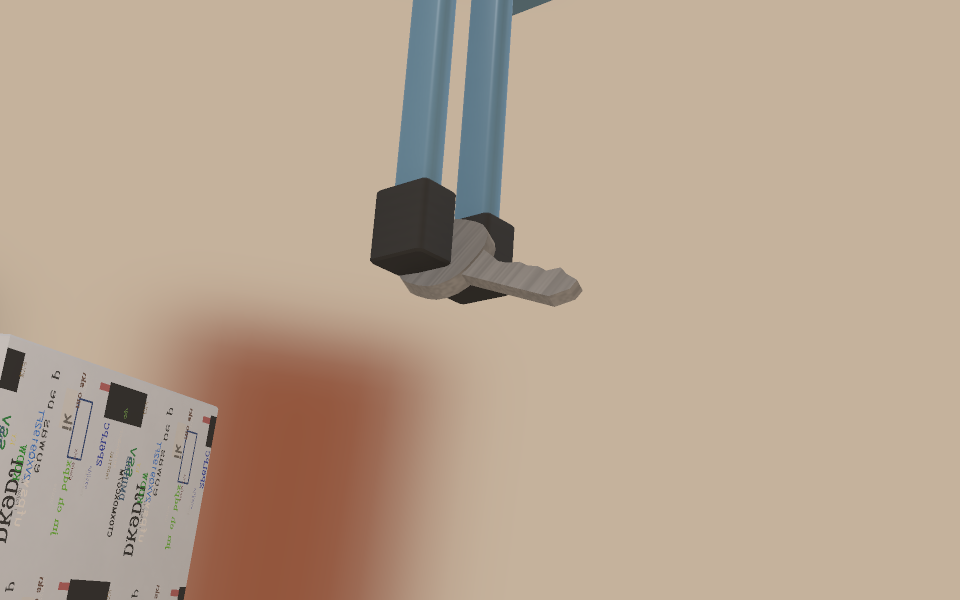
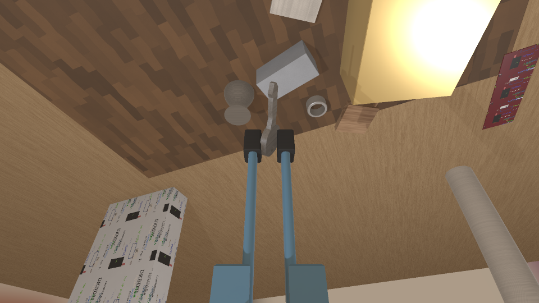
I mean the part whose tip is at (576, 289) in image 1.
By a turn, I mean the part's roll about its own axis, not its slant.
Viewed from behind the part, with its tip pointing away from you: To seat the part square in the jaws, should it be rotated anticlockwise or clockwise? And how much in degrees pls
27° clockwise

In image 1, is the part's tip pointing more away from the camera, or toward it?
toward
